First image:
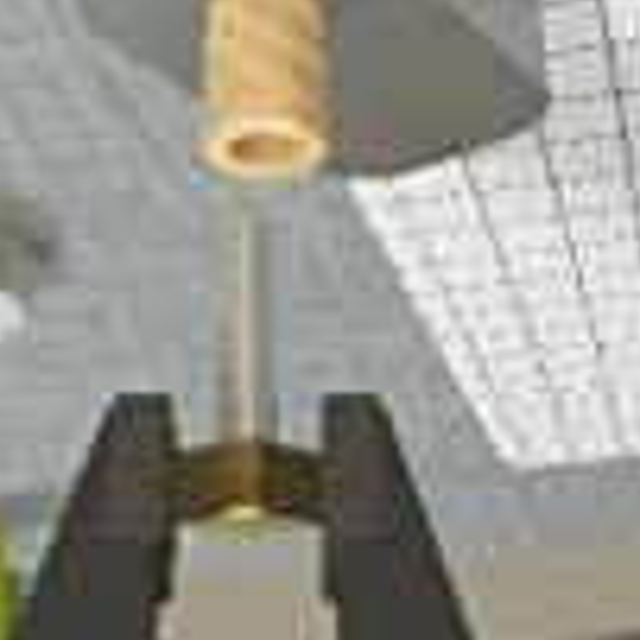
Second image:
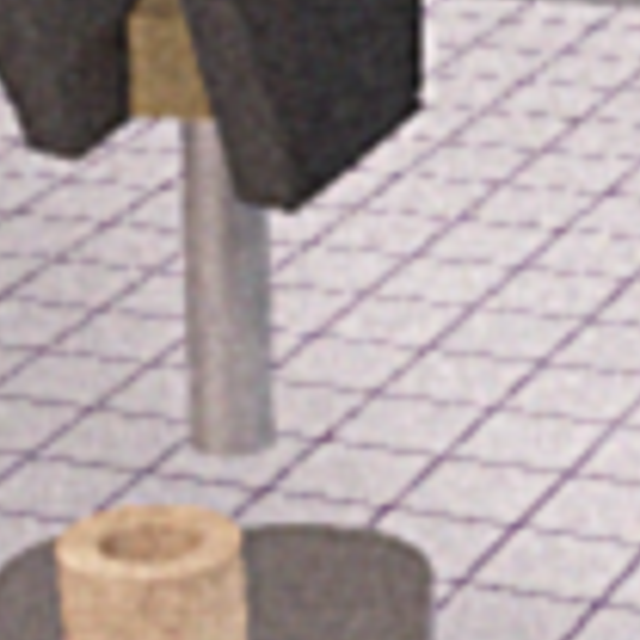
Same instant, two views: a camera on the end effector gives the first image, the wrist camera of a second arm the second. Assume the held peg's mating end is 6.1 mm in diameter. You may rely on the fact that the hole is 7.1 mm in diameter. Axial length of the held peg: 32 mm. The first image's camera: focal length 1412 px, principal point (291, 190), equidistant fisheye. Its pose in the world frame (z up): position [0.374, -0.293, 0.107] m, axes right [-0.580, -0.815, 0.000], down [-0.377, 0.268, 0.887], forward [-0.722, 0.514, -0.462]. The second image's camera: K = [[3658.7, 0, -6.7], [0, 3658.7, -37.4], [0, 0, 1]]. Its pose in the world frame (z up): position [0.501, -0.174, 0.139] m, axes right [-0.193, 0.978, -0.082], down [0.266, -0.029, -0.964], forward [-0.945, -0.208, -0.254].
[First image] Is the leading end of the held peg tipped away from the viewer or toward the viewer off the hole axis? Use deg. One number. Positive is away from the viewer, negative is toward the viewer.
-5
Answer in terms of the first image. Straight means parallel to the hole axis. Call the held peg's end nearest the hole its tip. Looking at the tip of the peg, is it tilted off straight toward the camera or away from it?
Toward
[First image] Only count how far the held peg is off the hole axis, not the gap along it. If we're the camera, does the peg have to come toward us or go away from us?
toward us
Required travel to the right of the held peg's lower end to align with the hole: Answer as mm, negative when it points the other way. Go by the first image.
2
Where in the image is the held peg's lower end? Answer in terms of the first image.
(245, 225)
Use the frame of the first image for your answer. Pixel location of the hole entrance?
(264, 150)
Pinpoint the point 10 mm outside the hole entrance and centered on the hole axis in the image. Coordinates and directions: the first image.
(264, 237)
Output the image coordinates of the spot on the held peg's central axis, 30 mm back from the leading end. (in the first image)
(248, 508)
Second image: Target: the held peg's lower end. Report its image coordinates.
(232, 443)
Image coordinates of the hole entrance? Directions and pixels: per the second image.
(148, 540)
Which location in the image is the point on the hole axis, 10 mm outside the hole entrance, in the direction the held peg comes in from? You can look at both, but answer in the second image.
(137, 404)
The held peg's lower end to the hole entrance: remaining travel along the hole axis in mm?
5 mm
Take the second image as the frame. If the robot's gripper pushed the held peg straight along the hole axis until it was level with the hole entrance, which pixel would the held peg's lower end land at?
(237, 515)
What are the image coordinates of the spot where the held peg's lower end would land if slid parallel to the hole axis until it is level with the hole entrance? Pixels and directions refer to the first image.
(246, 180)
